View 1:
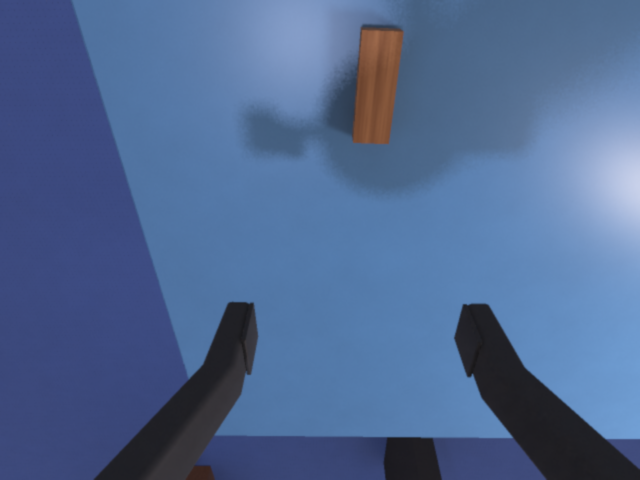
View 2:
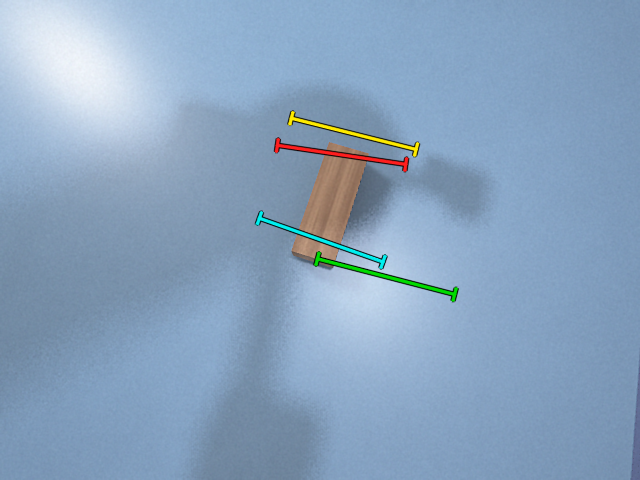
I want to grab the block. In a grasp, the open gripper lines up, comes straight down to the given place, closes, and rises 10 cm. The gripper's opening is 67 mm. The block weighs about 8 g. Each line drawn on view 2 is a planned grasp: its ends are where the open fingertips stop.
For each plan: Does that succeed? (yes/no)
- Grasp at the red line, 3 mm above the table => yes
